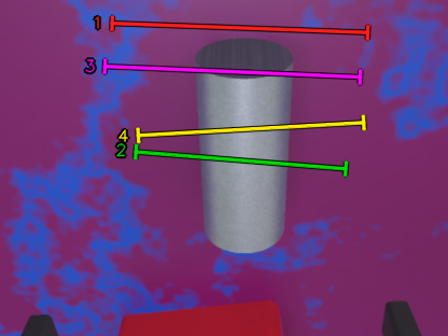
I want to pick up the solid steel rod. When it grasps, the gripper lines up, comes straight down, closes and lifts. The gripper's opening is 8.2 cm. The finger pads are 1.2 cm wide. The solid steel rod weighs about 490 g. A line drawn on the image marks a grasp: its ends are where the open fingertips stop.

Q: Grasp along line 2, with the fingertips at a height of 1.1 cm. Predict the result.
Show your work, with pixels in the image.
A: Open fingertips: [135, 151] and [345, 168]
Way in: clear.
The fingers overlap it by 2.2 cm from their tips.
Width at the pads: 3.3 cm
Once gripped, the pads press on it about 5° from head-on.
Weight: about 490 g
Center of mass: [244, 150], 0.8 cm horizontally from the middle of where it's gripped
The pads can hold that.
Answer: It's held firmly, and lifts cleanly.
